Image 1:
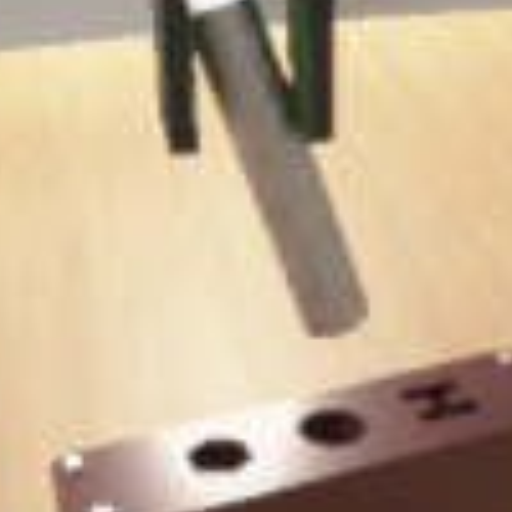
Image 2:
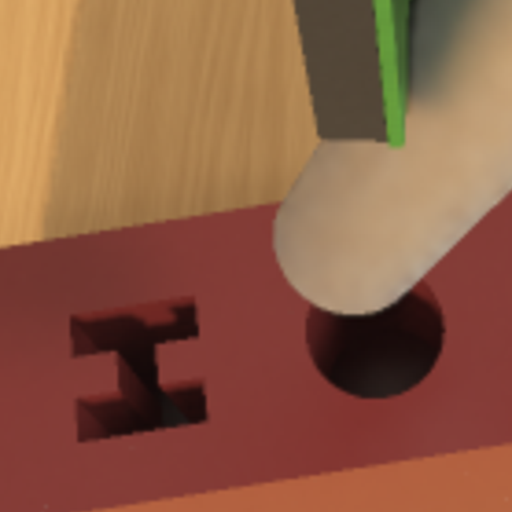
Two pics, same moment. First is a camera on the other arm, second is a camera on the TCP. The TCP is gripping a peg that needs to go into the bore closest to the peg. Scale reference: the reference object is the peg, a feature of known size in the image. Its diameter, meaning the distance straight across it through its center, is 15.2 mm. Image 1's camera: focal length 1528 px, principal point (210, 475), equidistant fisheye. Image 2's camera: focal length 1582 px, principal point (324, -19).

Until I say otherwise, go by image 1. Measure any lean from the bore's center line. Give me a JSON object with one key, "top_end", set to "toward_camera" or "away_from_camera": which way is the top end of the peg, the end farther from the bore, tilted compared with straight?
{"top_end": "toward_camera"}
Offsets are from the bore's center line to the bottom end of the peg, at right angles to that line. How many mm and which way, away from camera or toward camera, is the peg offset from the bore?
1.0 mm toward the camera.
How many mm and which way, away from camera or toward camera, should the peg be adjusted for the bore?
1.0 mm away from the camera.
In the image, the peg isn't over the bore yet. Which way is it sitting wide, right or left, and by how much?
Right, 1.1 mm
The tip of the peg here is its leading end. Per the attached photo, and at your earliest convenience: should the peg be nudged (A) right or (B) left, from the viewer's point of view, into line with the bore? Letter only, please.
B
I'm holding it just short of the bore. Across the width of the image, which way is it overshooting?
To the right.
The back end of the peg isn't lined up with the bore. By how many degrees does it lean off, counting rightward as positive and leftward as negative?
-17°
